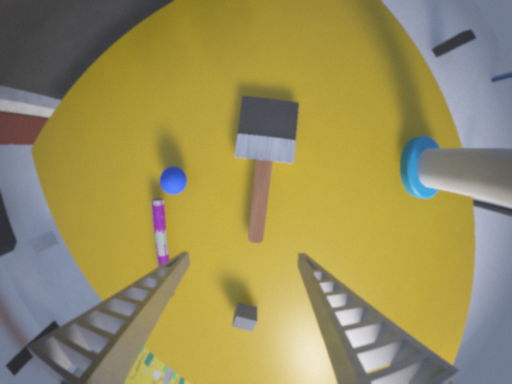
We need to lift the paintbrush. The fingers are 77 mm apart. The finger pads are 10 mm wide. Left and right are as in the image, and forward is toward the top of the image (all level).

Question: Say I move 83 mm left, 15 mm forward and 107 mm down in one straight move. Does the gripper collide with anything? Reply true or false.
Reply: true
